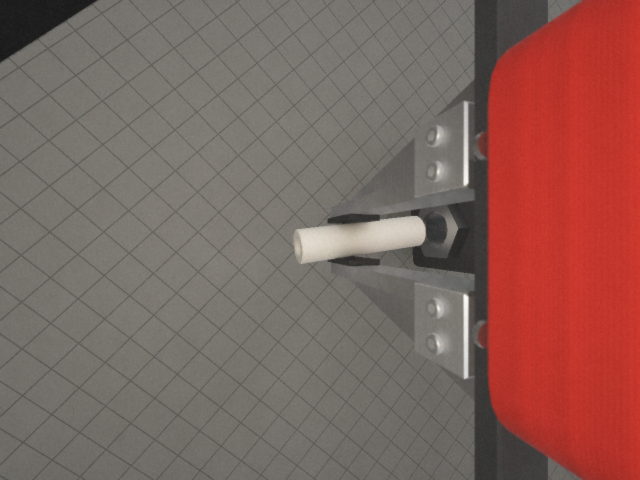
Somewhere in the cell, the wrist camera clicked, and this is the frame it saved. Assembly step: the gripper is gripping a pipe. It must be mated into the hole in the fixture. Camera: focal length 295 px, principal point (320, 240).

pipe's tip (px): (415, 230)
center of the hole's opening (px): (433, 229)
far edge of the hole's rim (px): (423, 230)
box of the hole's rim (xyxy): [423, 213, 445, 245]
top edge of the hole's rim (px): (433, 213)
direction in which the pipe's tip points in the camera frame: [0.94, -0.12, 0.31]
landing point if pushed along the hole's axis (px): (425, 230)
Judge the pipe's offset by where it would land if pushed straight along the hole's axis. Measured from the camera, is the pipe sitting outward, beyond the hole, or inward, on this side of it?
Outward
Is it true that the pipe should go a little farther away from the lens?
No
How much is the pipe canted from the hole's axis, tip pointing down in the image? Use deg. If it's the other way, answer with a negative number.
-4
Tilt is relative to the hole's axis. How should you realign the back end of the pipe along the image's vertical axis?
Tilt it up
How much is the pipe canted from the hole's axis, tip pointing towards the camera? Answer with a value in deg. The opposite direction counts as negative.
0
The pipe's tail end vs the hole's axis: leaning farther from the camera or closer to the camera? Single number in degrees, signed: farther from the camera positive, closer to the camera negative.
0
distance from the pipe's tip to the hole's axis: 6.4 mm
